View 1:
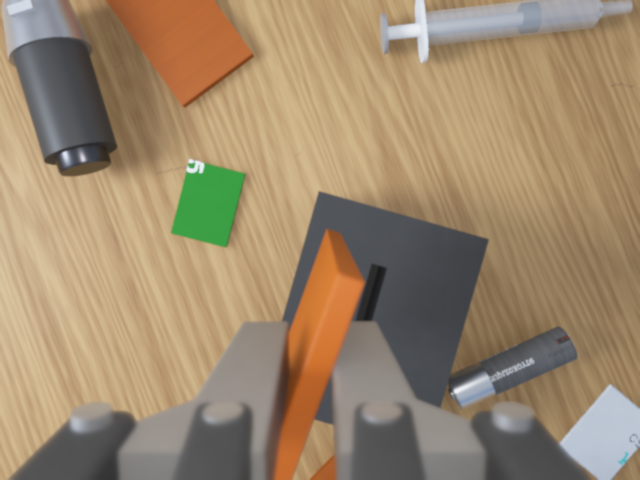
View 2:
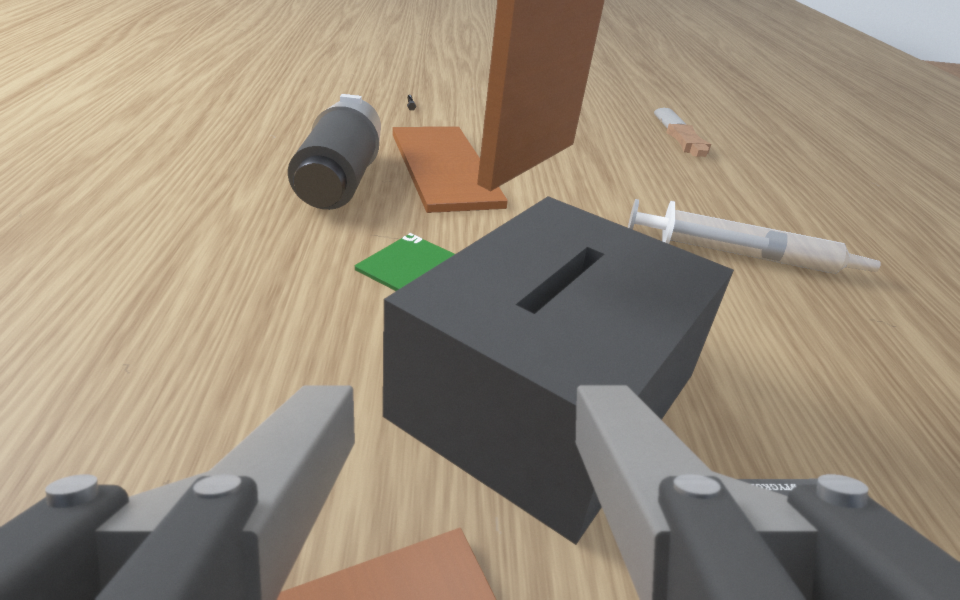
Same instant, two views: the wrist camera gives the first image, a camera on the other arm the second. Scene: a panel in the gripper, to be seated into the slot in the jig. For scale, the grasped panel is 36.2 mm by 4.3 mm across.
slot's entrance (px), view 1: (364, 317)
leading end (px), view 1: (313, 286)
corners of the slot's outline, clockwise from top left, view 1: (371, 263), (387, 267), (357, 372), (341, 367)
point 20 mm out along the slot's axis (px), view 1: (367, 326)
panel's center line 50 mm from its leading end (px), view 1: (312, 327)
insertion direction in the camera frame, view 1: [0.03, 0.00, 1.00]
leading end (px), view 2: (528, 163)
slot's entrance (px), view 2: (563, 277)
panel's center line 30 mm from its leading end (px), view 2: (547, 48)
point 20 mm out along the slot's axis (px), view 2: (577, 209)
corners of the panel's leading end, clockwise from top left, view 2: (477, 184), (560, 139), (573, 145), (490, 192)
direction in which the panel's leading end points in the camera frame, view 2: [-0.09, 0.74, 0.66]
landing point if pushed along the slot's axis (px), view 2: (516, 239)
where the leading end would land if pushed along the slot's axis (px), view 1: (316, 280)
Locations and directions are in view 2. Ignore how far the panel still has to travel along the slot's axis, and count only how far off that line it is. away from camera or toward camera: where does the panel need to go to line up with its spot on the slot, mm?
toward camera, 16 mm
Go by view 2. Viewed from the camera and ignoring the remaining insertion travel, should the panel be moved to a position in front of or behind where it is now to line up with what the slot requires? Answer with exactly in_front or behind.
in_front
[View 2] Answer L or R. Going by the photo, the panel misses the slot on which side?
L
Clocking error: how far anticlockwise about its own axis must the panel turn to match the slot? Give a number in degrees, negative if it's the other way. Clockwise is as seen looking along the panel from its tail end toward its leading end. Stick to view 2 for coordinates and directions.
4
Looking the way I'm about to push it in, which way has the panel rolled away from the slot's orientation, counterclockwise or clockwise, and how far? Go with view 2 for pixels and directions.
Clockwise, 4°.
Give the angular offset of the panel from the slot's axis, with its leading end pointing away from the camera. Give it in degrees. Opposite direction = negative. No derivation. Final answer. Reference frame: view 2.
6
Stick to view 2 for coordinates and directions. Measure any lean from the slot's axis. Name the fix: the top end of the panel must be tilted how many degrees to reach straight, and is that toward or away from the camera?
6 degrees away from the camera
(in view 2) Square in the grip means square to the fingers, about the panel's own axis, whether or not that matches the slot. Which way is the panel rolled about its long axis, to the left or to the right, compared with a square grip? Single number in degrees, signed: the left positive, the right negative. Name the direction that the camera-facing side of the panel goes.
20
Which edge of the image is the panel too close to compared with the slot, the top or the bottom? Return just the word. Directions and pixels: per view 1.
top
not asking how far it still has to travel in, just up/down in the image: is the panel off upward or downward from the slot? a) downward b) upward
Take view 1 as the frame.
b
